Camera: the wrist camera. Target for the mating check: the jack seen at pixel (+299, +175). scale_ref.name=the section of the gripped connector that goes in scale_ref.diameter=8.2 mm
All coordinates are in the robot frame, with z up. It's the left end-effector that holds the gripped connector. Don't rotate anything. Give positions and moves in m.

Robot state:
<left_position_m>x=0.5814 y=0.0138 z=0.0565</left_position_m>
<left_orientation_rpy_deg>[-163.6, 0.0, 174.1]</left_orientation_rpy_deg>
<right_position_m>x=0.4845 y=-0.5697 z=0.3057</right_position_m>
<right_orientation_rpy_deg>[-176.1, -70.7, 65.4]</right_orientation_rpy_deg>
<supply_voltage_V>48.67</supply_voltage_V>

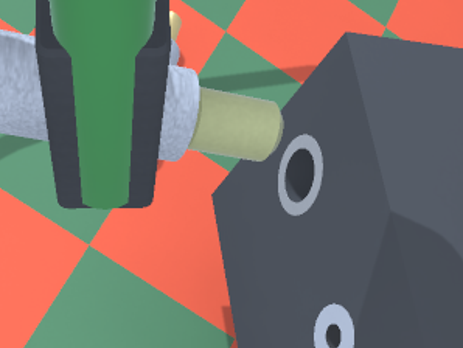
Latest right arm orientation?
[-176.1, -70.7, 65.4]

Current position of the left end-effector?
x=0.5814 y=0.0138 z=0.0565
